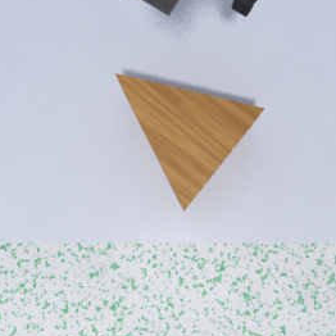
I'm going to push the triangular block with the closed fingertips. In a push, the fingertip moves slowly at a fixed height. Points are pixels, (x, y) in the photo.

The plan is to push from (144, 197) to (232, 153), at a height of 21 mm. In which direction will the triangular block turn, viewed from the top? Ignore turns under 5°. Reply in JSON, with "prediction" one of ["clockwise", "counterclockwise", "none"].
{"prediction": "counterclockwise"}
